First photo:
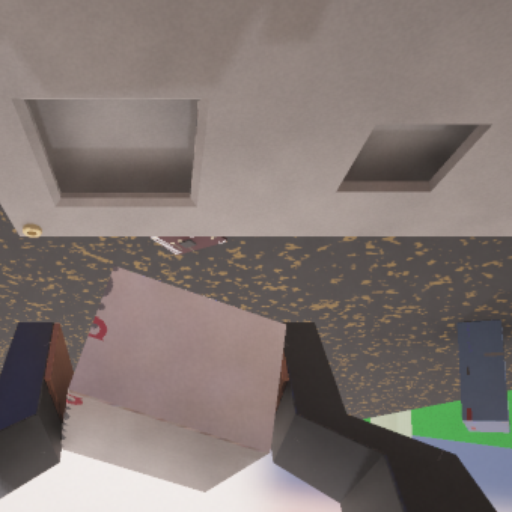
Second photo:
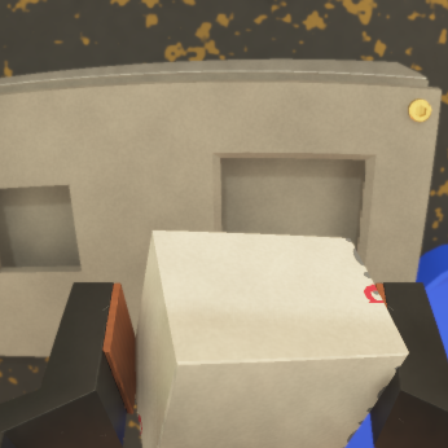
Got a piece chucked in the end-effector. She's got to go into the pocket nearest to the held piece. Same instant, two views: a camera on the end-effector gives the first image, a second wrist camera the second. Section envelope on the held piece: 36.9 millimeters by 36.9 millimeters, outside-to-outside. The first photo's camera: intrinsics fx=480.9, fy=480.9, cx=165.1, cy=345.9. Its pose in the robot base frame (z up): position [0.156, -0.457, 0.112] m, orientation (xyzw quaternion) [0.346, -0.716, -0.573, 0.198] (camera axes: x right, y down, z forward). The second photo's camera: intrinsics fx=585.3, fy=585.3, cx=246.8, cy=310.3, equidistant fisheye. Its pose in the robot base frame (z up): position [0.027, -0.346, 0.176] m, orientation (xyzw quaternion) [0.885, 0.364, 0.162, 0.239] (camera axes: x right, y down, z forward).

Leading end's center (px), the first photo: (178, 337)
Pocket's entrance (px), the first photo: (119, 161)
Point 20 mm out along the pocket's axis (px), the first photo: (117, 233)
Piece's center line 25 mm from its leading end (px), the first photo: (152, 436)
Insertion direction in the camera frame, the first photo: [0.00, -0.96, 0.27]
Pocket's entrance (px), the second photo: (292, 227)
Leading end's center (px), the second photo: (233, 305)
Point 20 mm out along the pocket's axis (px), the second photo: (297, 263)
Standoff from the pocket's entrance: 45 mm
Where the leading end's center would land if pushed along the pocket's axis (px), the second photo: (237, 213)
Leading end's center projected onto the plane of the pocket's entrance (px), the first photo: (177, 171)

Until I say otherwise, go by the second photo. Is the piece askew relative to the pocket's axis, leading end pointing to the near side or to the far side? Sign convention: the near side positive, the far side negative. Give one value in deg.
16

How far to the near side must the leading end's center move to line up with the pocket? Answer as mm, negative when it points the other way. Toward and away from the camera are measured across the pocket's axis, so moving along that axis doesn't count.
-5

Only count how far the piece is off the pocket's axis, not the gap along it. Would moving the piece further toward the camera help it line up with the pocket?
No

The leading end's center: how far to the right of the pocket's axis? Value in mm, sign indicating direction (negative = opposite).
-14

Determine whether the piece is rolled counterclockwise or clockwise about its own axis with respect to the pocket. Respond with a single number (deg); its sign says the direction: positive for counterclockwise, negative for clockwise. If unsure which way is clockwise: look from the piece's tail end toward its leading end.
-12

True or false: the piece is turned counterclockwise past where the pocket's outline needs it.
False

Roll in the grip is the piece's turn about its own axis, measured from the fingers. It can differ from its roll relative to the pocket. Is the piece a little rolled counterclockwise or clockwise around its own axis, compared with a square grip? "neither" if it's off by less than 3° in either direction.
Clockwise

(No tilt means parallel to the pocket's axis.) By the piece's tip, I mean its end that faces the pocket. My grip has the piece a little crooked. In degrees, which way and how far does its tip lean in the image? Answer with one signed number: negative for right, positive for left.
12°

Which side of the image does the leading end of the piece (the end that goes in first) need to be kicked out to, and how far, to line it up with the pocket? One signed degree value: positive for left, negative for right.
-12°

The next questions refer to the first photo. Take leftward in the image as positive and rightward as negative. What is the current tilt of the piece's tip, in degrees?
-14°

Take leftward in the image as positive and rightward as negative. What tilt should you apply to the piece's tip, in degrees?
14°
